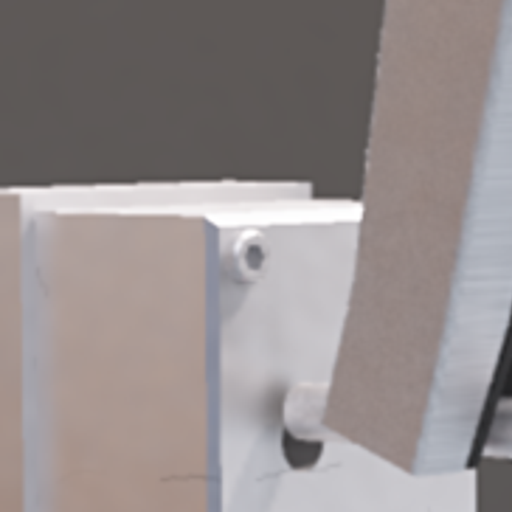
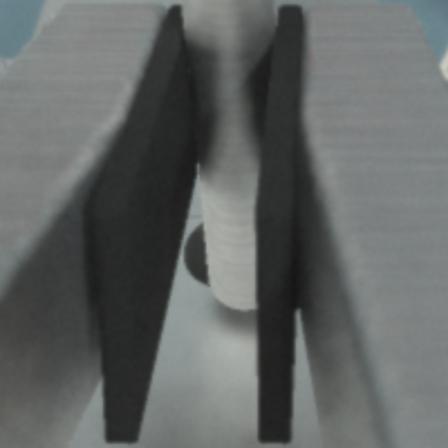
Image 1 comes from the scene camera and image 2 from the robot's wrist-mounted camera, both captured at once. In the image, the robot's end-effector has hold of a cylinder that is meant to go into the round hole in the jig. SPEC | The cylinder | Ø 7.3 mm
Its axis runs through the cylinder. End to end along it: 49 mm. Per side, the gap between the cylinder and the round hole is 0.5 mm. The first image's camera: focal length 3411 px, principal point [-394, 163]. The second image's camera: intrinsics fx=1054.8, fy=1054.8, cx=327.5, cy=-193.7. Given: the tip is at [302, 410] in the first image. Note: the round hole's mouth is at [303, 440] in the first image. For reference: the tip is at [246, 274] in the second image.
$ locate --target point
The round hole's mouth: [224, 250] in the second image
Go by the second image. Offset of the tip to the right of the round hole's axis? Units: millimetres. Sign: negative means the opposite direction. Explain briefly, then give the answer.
Tip at [246, 274], round hole at [224, 250]
Gap along the axis ≈ 2.2 mm
Pushed straight in, it lands at [247, 288]
Its miss has a component of 20.6 px right
Scale that way ≈ 10.13 px/mm
Offset = 20.6 / 10.13 = 2.0 mm
Answer: +2.0

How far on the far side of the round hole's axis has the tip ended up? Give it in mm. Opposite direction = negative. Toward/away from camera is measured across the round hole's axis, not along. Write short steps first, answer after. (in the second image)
The second image: tip at [246, 274], round hole at [224, 250]
The first image: tip at [302, 410], round hole at [303, 440]
Let g be the gap along the axis, d the offset away from the second image's camera, and s the offset to the right in the second image
s ≈ 2.0 mm
In the second image it looks -2.4 mm out along the axis: 0.58 g + 0.82 d - 0.01 s = -2.4
In the first image it looks -3.8 mm across the axis (down is positive): 0.96 d + 0.27 s = -3.8
Solving: g = 2.3 mm, d = -4.5 mm
Answer: -4.5

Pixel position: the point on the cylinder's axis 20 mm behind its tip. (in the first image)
[427, 421]

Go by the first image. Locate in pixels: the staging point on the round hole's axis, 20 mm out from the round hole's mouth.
[426, 452]

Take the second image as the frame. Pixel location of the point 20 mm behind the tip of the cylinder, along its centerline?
[237, 134]

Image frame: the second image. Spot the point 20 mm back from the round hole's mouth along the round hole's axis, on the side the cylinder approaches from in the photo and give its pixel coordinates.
[212, 114]

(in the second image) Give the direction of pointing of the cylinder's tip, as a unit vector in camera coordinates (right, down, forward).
[0.00, 0.84, 0.54]

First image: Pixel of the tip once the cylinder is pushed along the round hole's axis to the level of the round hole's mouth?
[289, 409]

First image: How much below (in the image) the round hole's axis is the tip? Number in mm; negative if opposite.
-3.8

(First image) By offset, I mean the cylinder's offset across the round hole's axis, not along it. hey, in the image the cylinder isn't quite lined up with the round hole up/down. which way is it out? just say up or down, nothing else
up
